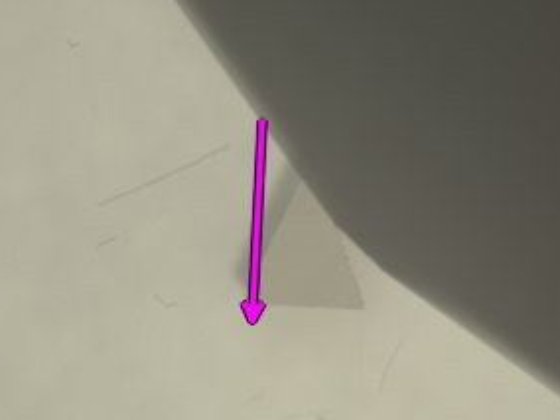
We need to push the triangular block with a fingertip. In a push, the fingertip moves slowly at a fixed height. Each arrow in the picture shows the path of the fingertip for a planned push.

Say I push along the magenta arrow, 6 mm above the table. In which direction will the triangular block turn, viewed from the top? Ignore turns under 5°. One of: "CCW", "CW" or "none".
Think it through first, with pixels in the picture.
The push goes from (262, 121) to (252, 320).
In the picture, it goes mostly down.
The center of mass is at (307, 257).
The push's line passes left of the center of mass.
Pushing down, left of the center of mass, turns it counterclockwise.
Answer: CCW
